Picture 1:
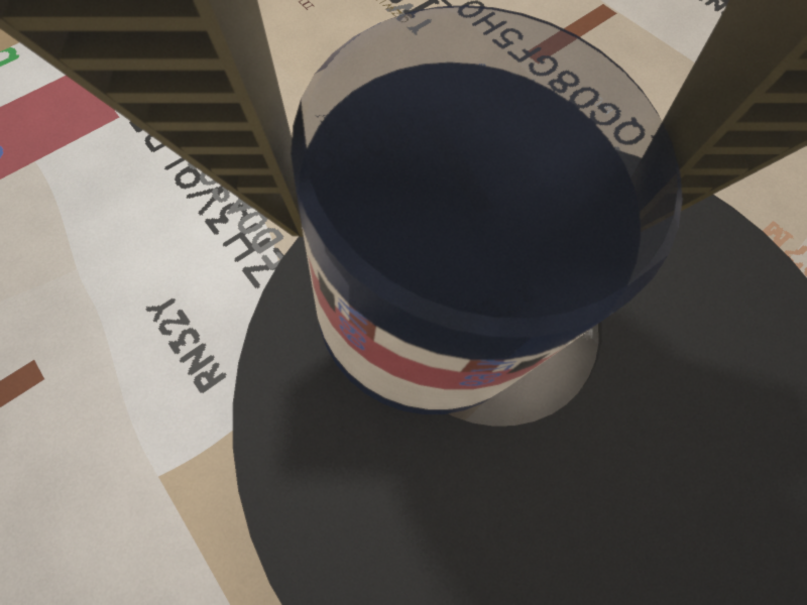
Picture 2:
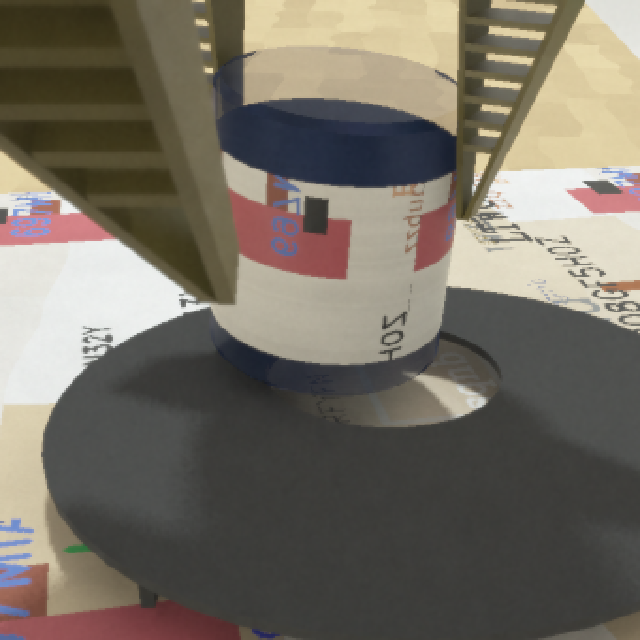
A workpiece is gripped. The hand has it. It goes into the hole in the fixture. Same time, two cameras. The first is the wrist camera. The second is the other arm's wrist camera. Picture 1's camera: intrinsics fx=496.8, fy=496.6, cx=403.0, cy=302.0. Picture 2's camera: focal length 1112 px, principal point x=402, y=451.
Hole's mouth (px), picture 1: x=492, y=316
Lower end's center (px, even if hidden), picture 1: x=427, y=305
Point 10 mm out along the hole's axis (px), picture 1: x=498, y=302
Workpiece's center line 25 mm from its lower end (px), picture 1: x=443, y=267
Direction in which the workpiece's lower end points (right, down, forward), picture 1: [-0.10, 0.37, 0.93]
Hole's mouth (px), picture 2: x=384, y=370
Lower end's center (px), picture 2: x=324, y=339
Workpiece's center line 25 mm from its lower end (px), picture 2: x=331, y=255
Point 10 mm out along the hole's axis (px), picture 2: x=385, y=336
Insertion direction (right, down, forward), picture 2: [-0.03, 0.86, 0.50]
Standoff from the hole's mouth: 4 mm
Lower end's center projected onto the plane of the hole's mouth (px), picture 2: x=324, y=354
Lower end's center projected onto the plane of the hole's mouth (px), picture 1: x=427, y=311
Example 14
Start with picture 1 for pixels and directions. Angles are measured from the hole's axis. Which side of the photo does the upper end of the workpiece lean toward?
The right.
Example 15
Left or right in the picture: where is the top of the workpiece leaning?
Right
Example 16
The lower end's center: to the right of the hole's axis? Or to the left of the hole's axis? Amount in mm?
18 mm left
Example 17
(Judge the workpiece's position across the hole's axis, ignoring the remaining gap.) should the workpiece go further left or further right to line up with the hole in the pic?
further right
